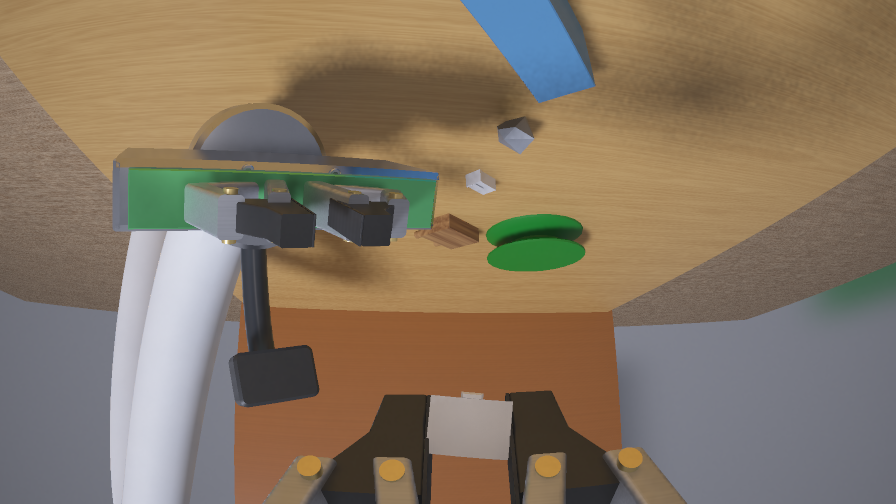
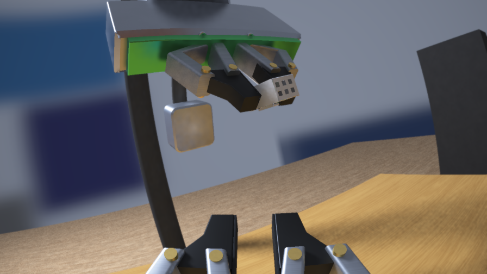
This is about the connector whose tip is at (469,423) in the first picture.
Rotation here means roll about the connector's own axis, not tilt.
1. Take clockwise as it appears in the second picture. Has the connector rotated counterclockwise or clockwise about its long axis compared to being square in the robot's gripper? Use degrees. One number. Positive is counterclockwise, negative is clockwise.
6.5
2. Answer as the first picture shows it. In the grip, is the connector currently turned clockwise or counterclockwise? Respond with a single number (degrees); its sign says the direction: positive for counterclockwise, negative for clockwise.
-6.5
